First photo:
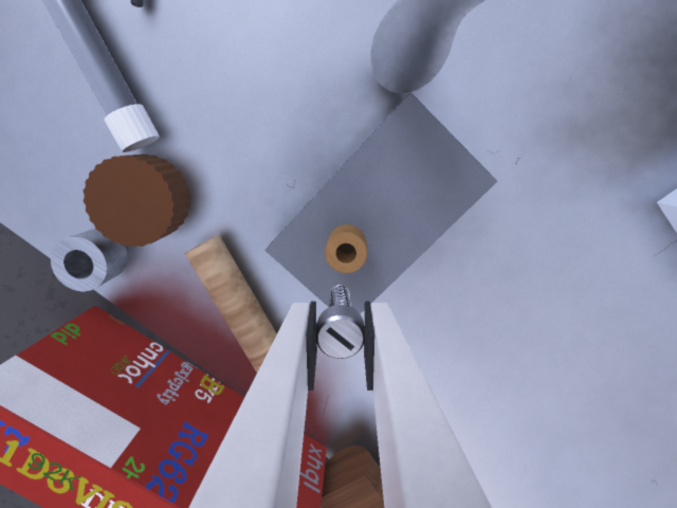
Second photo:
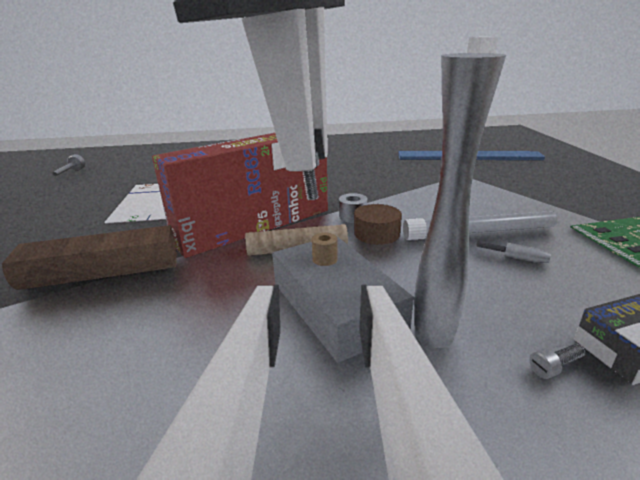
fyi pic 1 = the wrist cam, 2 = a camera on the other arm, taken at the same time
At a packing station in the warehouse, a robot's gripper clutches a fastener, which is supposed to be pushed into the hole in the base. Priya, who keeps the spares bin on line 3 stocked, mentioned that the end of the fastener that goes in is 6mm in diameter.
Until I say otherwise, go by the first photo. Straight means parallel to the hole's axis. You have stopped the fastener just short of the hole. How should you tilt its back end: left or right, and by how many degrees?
Left, 3°

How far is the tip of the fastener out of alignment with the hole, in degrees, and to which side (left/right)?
3 degrees, left

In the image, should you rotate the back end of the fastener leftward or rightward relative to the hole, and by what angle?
Leftward, 3°

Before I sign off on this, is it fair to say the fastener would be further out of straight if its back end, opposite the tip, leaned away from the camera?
Yes

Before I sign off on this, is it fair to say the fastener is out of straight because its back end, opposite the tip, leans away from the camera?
Yes

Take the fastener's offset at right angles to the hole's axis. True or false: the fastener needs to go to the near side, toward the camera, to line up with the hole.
True

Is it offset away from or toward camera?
Away
